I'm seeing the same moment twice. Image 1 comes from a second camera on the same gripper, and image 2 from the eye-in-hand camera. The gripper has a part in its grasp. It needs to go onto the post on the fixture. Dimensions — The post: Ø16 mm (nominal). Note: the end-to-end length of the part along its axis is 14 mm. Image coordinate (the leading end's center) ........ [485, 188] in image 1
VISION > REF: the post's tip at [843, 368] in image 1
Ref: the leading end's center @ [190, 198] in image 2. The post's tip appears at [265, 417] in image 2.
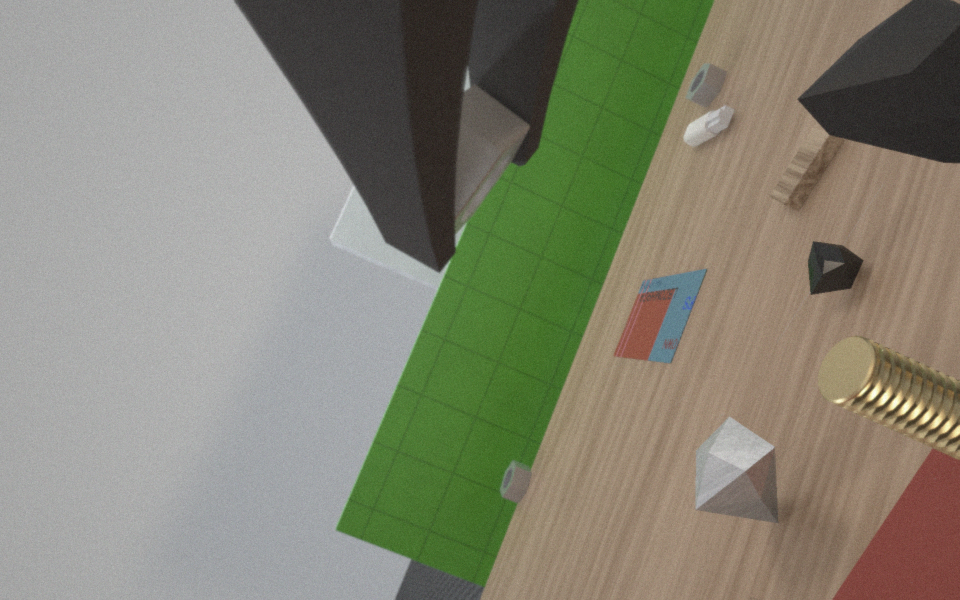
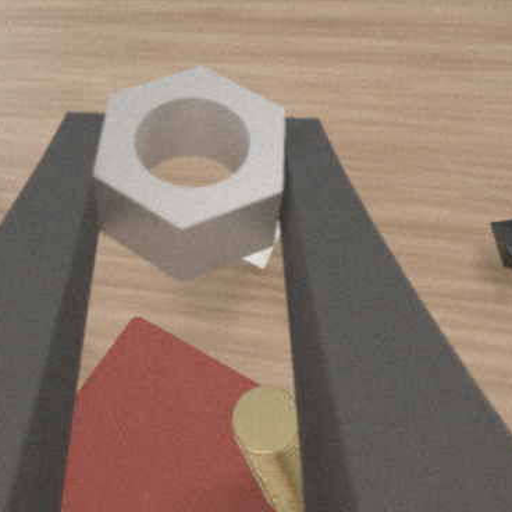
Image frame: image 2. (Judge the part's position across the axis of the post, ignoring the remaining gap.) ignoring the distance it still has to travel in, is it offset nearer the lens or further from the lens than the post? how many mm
nearer the lens, 2 mm

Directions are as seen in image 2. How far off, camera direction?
2 mm too close to the camera.

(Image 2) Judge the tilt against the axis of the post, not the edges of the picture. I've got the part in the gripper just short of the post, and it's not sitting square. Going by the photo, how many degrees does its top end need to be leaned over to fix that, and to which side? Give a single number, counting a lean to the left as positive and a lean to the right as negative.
14°

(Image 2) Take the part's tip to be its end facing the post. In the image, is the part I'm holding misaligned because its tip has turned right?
No
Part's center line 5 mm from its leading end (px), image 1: [465, 173]
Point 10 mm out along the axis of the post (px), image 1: [803, 349]
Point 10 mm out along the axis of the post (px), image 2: [257, 399]
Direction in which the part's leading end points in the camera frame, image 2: [-0.02, 0.68, 0.74]
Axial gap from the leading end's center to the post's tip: 85 mm
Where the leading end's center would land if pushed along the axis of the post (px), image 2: [280, 419]
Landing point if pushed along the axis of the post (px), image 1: [847, 353]

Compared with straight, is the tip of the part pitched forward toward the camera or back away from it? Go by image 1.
The tip is pitched forward toward the camera.
